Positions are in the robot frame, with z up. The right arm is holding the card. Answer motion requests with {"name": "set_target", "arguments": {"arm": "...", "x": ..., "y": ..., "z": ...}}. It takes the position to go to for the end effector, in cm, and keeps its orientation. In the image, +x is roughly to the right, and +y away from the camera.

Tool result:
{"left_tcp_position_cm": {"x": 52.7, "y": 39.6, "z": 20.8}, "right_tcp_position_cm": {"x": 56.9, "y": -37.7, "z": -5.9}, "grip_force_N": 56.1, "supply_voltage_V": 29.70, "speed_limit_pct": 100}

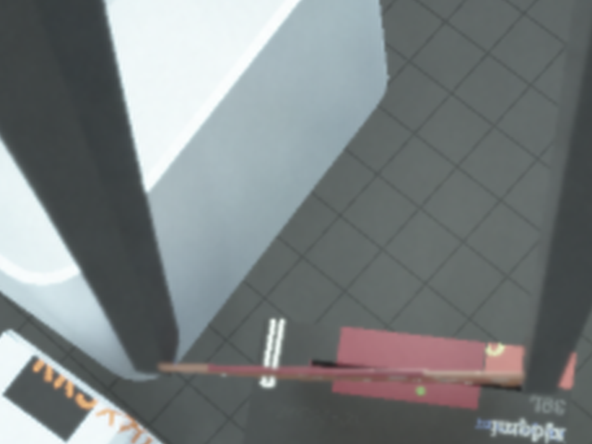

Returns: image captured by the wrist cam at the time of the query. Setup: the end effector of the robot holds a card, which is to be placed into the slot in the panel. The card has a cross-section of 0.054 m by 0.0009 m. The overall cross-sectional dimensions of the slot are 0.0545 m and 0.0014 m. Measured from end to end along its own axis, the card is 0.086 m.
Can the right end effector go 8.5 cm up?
{"name": "set_target", "arguments": {"arm": "right", "x": 56.9, "y": -37.7, "z": 2.6}}

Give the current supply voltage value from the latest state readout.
29.70 V

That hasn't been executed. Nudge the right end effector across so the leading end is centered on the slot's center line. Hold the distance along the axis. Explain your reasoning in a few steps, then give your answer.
Now at {"x": 56.9, "y": -37.7, "z": -5.9}
Move by {"x": 0.5, "y": 0.2, "z": 0.0}
x: 56.9 + 0.5 = 57.4
y: -37.7 + 0.2 = -37.5
z: -5.9 + 0.0 = -5.9
Answer: {"name": "set_target", "arguments": {"arm": "right", "x": 57.4, "y": -37.5, "z": -5.9}}
